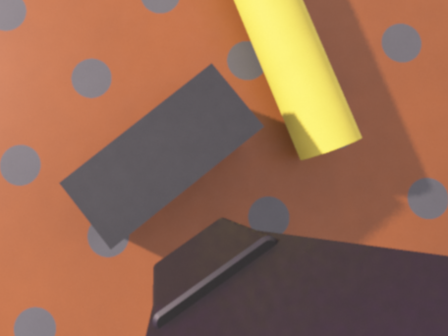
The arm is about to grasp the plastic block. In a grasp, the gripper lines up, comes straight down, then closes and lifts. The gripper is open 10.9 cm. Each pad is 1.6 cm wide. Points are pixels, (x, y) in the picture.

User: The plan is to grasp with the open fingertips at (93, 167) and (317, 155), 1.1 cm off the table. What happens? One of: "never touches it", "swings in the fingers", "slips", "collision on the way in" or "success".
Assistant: collision on the way in
